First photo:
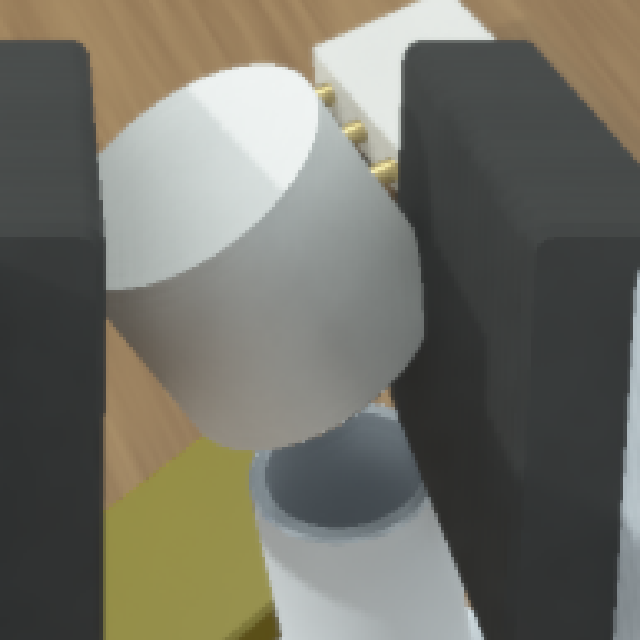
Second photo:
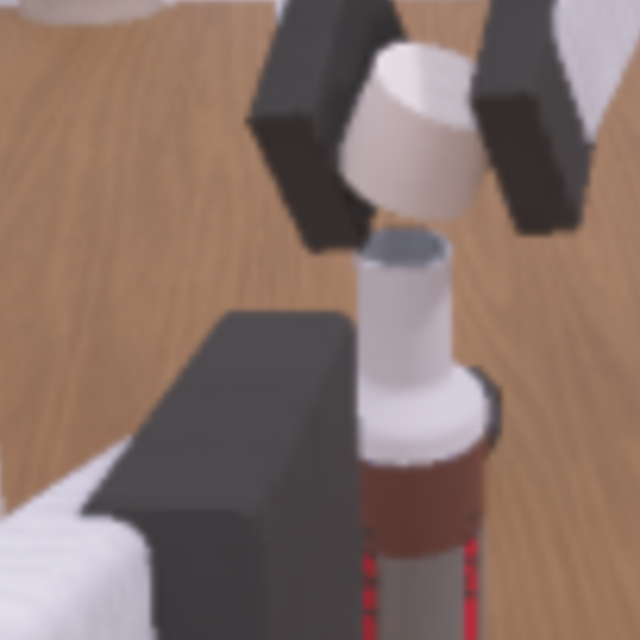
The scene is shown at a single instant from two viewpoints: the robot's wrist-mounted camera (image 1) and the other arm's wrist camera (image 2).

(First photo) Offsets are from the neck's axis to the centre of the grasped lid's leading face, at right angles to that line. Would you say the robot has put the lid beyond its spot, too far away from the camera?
Yes
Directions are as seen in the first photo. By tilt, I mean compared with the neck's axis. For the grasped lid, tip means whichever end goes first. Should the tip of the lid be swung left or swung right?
It should be swung left.
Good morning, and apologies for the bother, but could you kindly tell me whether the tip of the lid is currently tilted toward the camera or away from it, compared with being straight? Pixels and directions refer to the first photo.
Toward
